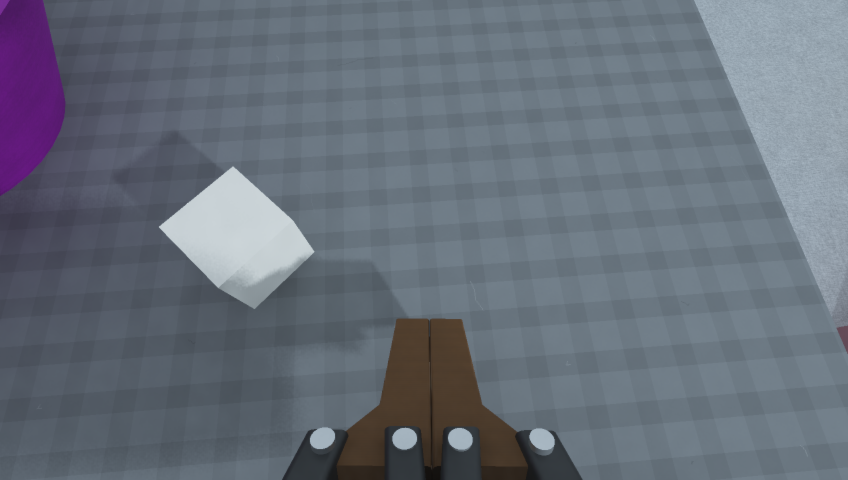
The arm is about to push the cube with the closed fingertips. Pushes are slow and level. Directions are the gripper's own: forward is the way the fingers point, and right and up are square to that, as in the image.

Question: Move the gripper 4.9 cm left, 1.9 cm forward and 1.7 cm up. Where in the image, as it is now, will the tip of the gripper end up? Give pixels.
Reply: (263, 250)

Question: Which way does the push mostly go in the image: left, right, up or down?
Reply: left

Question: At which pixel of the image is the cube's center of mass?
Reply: (244, 240)

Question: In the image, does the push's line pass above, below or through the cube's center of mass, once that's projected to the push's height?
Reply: Through it

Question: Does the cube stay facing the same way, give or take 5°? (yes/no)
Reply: yes
